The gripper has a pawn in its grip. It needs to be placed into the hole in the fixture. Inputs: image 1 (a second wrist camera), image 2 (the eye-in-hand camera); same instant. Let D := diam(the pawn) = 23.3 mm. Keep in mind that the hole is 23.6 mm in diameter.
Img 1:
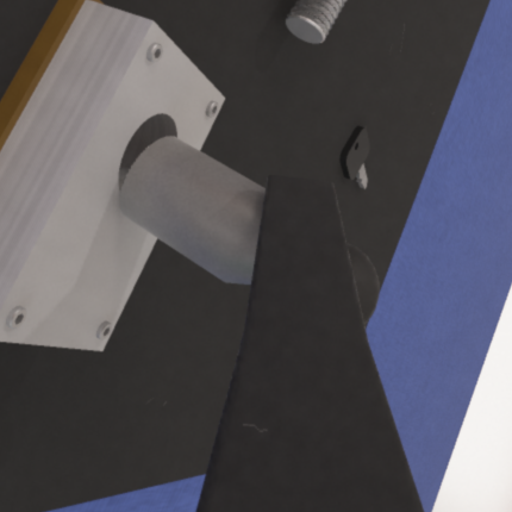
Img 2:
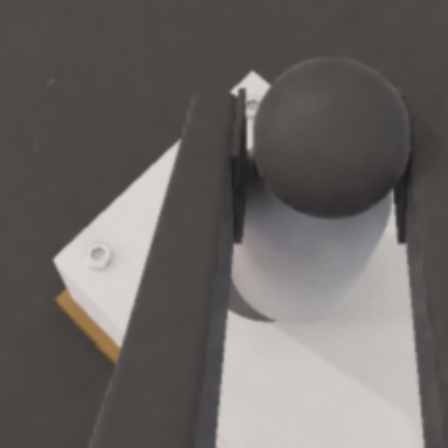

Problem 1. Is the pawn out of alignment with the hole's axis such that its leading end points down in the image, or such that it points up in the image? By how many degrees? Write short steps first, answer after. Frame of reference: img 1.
Leading end at [151, 176]
50 mm back along its center line: [318, 279]
If it were straight, that would be at [330, 253]
The difference has a component of 29.0 px down in the image
At about 4.55 px/mm, that's 29.0 / 4.55 = 6.4 mm
Its tail end leans asin(6.4 / 50) = 7° that way, so its leading end points up in the image
Answer: 7 deg up

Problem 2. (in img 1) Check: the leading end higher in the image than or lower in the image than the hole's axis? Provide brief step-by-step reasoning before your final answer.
Leading end at [151, 176], hole at [149, 158]
Gap along the axis ≈ 1.6 mm
Pushed straight in, it lands at [146, 174]
Its miss has a component of 16.4 px down in the image
Scale that way ≈ 4.05 px/mm
Offset = 16.4 / 4.05 = 4.0 mm
Answer: Lower

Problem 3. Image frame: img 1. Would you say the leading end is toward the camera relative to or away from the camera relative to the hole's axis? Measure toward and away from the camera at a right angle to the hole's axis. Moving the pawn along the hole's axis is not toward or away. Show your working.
Img 1: leading end at [151, 176], hole at [149, 158]
Img 2: leading end at [295, 253], hole at [269, 251]
Let g be the gap along the axis, d the offset away from img 1's camera, and s the offset downward in img 1
s ≈ 4.1 mm
In img 1 it looks 2.4 mm out along the axis: 0.86 g + 0.51 d - 0.01 s = 2.4
In img 2 it looks 4.4 mm across the axis (right is positive): 0.69 d + 0.72 s = 4.4
Solving: g = 1.6 mm, d = 2.1 mm
Answer: Away
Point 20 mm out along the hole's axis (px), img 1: [216, 185]
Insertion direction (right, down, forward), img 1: [-0.88, -0.30, 0.37]
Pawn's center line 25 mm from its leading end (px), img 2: [310, 206]
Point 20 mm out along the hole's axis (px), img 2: [265, 205]
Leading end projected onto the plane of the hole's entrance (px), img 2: [296, 256]

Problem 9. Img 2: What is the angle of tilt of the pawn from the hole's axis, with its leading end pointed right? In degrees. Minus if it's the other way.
-6

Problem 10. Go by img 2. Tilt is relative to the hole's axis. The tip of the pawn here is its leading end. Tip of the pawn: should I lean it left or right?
Right.

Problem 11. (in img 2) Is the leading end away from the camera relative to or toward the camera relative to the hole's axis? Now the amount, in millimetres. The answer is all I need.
1.2 mm toward
